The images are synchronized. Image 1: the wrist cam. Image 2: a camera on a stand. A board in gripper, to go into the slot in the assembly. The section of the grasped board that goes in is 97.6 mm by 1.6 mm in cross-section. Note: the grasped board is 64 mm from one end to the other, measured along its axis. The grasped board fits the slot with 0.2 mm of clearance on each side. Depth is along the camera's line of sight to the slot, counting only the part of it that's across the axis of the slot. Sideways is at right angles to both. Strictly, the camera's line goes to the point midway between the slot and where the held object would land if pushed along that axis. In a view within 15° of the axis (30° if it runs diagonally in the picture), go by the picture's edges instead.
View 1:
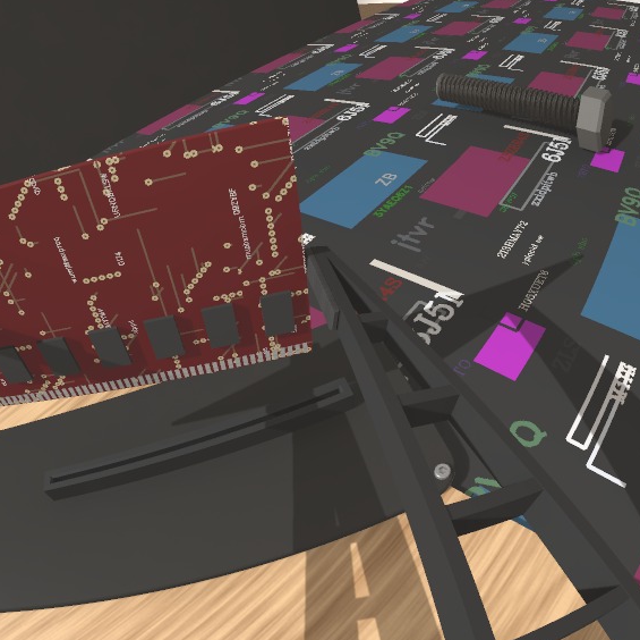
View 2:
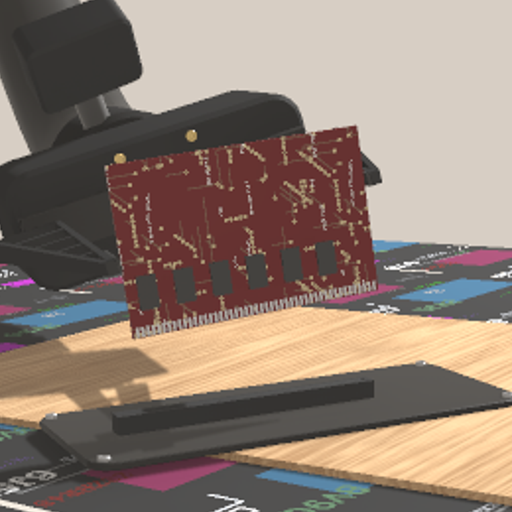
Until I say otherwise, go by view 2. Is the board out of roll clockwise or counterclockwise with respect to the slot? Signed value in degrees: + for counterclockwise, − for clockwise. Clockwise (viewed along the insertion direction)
-6
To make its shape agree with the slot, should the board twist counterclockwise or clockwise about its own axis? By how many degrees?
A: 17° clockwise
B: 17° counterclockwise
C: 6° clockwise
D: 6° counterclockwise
D
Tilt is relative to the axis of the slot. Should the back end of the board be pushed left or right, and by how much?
Right, 6°
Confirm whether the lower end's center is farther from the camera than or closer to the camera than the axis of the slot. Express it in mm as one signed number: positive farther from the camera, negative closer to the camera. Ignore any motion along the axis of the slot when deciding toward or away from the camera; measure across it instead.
1.8
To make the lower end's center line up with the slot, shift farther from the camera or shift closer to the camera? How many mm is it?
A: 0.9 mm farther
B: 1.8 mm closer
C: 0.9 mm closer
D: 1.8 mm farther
B
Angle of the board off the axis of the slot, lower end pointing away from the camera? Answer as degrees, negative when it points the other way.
1
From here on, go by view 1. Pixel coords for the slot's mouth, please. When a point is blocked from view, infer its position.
(190, 441)
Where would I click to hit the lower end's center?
(134, 385)
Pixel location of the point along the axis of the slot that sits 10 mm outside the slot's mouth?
(180, 423)
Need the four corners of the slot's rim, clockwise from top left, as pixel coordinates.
(57, 475), (332, 389), (334, 393), (57, 480)
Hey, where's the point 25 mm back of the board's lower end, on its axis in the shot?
(104, 318)
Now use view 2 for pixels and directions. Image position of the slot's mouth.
(247, 396)
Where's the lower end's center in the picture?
(258, 314)
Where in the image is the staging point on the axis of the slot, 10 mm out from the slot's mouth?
(245, 370)
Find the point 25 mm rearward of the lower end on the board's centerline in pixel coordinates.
(249, 248)
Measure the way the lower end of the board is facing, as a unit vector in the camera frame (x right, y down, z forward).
[0.14, 0.97, 0.18]
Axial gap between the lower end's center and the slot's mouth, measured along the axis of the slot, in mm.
31.0 mm
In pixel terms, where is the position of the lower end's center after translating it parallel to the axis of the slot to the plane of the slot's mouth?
(262, 394)
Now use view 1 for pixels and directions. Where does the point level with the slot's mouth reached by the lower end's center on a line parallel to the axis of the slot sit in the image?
(172, 446)
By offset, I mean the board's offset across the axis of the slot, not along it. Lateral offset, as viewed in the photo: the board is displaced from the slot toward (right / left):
Left
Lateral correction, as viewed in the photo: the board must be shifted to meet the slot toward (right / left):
Right
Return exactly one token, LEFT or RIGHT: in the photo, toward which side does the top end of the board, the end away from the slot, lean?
RIGHT
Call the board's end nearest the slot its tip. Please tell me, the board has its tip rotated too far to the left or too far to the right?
Too far to the left.
